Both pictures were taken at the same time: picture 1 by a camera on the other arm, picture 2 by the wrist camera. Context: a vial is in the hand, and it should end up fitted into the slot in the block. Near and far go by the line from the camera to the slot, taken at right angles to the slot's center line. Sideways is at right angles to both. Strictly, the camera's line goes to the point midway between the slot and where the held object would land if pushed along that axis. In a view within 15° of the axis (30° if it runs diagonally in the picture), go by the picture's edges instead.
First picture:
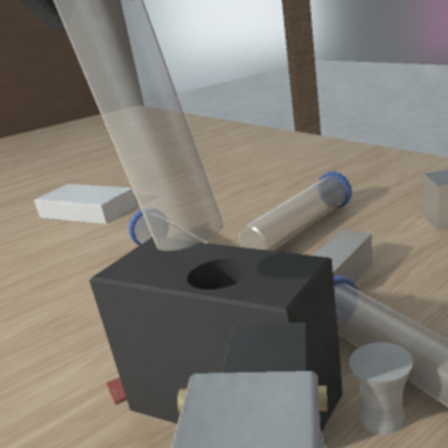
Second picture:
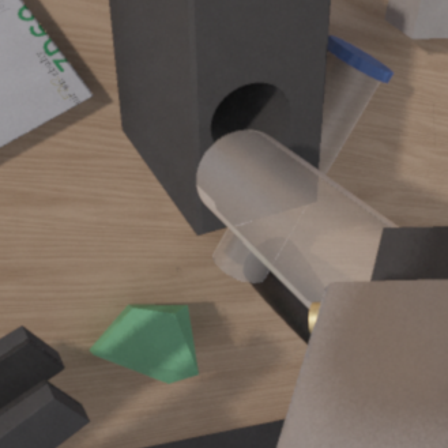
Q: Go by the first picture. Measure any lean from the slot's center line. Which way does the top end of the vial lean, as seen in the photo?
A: Left
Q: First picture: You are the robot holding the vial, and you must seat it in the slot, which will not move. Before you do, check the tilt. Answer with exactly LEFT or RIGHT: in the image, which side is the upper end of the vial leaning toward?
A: LEFT
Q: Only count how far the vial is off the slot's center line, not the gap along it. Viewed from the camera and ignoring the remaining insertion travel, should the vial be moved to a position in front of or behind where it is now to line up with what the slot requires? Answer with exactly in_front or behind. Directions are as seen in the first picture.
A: behind
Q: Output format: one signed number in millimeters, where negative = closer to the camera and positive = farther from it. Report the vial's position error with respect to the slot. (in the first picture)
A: -13.0
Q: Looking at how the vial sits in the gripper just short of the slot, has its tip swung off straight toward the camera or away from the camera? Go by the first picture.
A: Its tip has swung 6° toward the camera.
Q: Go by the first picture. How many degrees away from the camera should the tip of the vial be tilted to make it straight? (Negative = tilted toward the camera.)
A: 6°
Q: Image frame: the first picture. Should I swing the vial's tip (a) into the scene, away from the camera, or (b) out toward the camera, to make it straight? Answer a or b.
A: a
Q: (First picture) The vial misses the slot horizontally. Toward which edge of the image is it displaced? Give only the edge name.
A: left
